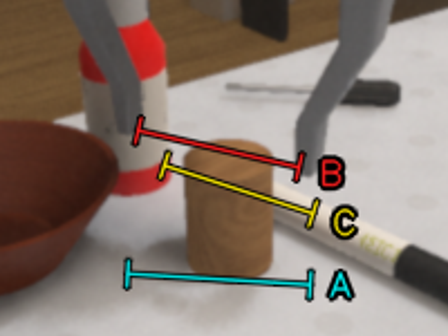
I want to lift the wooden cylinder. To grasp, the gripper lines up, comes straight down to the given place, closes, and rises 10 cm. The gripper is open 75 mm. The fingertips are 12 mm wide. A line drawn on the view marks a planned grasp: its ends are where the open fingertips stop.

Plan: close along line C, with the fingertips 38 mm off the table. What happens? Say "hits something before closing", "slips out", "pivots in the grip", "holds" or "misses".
holds
